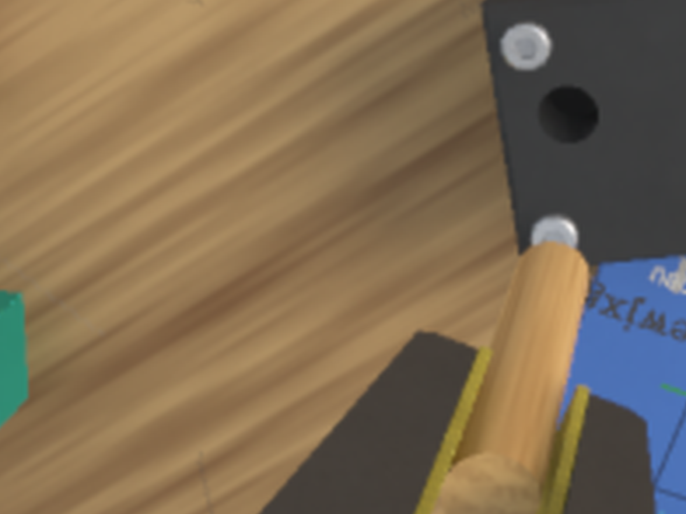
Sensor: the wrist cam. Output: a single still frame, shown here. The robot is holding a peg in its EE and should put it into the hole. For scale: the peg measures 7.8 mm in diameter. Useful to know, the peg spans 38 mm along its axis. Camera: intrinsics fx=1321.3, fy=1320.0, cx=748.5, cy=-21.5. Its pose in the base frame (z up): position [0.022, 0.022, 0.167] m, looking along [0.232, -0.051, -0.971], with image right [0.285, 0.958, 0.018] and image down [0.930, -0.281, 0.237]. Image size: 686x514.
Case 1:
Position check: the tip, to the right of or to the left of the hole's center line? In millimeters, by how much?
3.7 mm right

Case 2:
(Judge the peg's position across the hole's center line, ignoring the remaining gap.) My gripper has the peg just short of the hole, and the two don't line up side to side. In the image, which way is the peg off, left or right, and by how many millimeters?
Right, 3.7 mm

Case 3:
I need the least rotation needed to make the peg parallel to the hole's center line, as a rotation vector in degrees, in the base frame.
[0, 0, 0]

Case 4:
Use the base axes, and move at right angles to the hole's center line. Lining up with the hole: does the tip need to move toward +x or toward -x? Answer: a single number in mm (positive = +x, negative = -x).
-5.8

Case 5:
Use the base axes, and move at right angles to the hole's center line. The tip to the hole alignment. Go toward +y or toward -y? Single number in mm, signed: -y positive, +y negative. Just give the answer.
0.5

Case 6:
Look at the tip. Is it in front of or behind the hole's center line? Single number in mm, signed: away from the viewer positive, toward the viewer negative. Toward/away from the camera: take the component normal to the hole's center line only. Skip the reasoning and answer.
4.5

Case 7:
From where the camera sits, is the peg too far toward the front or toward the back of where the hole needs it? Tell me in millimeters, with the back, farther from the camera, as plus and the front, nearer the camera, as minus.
+4.5 mm

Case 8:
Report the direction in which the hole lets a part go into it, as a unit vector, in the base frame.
[0.00, 0.00, -1.00]

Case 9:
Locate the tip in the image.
(552, 275)

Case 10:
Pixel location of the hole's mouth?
(568, 114)

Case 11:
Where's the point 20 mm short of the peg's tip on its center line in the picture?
(524, 375)

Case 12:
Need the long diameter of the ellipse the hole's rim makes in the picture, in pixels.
61

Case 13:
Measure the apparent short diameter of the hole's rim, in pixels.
57

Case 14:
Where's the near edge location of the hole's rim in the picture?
(576, 87)

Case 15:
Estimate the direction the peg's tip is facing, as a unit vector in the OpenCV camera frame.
[-0.02, -0.24, 0.97]

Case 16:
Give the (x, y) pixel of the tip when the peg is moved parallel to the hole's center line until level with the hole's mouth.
(586, 153)

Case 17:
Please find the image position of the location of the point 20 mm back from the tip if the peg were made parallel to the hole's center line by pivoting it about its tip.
(524, 375)
